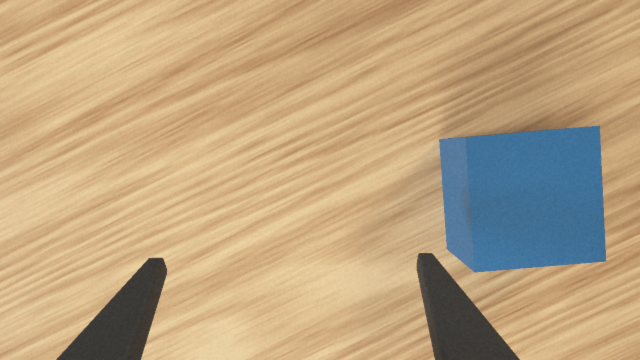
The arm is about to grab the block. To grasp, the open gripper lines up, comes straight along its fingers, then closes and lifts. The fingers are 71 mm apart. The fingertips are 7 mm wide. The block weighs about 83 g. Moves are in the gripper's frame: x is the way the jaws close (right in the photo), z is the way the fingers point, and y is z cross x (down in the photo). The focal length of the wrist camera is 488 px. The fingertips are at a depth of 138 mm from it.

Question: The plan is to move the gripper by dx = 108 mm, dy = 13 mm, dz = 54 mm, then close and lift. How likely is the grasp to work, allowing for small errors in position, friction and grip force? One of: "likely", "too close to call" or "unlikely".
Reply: unlikely

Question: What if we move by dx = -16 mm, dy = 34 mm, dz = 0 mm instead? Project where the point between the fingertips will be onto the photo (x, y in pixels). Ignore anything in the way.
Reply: (249, 333)

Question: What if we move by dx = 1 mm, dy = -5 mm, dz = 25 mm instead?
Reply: (297, 192)
